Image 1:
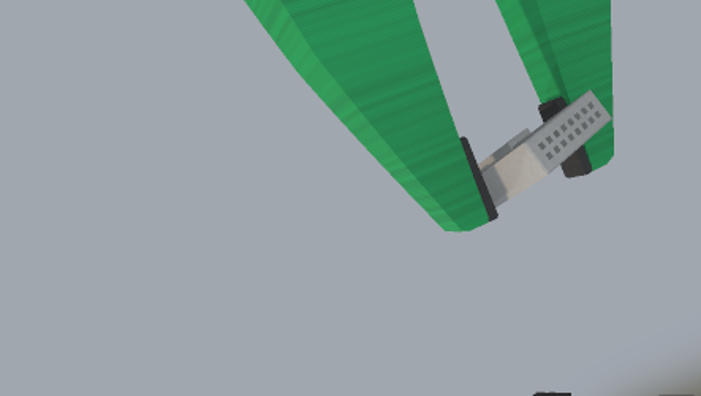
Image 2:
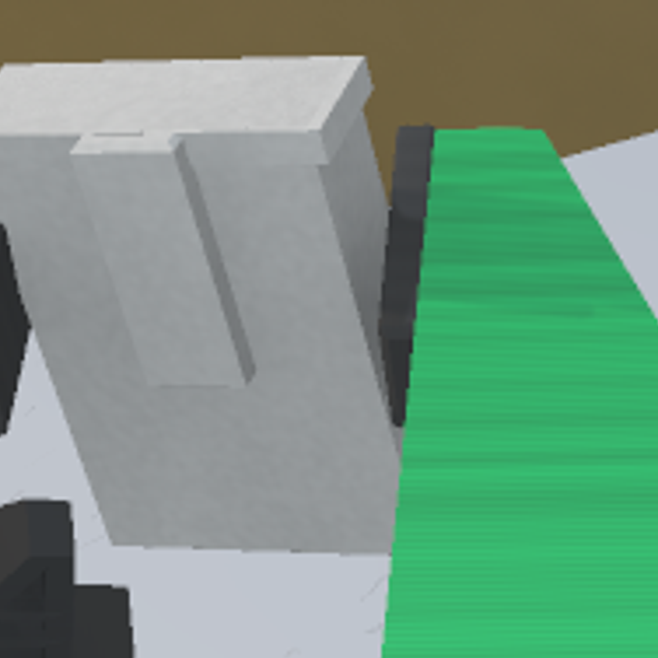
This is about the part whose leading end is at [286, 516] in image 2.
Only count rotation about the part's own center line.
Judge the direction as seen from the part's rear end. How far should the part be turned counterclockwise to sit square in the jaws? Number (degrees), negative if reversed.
13
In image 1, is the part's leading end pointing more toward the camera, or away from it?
Toward
